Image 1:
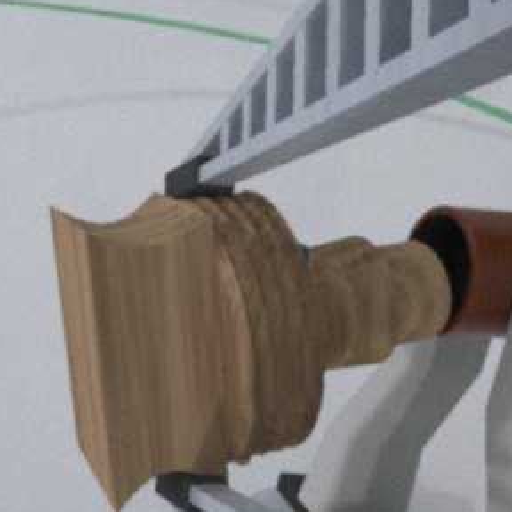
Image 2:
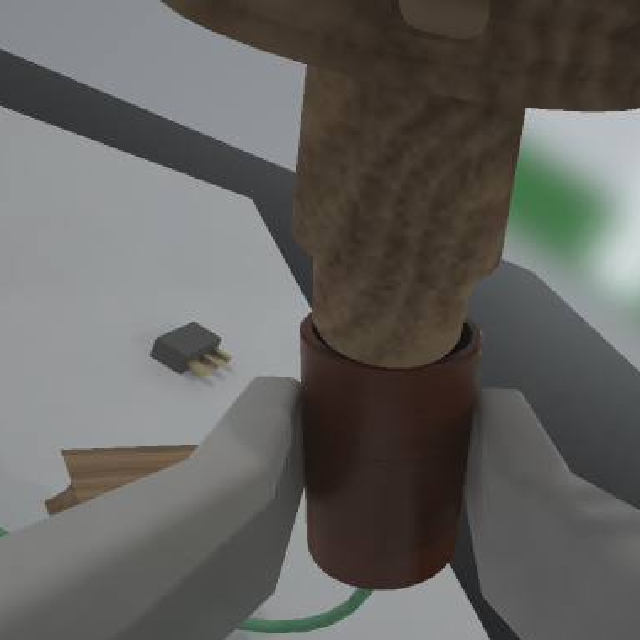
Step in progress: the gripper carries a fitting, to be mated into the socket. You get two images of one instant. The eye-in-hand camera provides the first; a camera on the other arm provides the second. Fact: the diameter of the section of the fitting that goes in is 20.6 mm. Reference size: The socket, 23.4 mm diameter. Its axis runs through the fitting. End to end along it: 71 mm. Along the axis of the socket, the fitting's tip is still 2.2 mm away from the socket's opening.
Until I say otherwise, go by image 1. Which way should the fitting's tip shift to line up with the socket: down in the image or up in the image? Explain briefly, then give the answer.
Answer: Tip at [420, 289], socket at [435, 270]
Gap along the axis ≈ 2.2 mm
Pushed straight in, it lands at [429, 289]
Its miss has a component of 19.3 px down in the image
Scale that way ≈ 4.88 px/mm
Offset = 19.3 / 4.88 = 4.0 mm
=> Up

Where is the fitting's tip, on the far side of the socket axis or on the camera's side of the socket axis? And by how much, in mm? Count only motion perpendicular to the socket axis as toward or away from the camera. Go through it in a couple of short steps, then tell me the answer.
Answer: Image 1: tip at [420, 289], socket at [435, 270]
Image 2: tip at [387, 324], socket at [393, 327]
Let g be the gap along the axis, d the offset away from image 1's camera, and s the offset downward in image 1
s ≈ 3.9 mm
In image 1 it looks 2.7 mm out along the axis: 0.83 g + 0.56 d - 0.01 s = 2.7
In image 2 it looks -0.8 mm across the axis (right is positive): -0.98 d + 0.2 s = -0.8
Solving: g = 2.2 mm, d = 1.6 mm
=> Far side, 1.6 mm

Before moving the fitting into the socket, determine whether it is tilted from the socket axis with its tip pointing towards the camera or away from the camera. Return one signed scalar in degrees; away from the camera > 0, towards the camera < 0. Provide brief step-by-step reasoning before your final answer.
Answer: If it were straight, the fitting would be seen about 57° from end-on
It's seen about 56° from end-on
Its rear end leans 57 - 56 = 1° towards the camera, so its tip points away from the camera
=> +1
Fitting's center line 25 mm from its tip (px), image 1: [311, 309]
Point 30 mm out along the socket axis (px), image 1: [300, 263]
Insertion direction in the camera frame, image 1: [0.96, 0.04, 0.29]
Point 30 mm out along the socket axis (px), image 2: [404, 99]
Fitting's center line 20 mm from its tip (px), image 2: [406, 183]
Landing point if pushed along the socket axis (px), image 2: [386, 338]
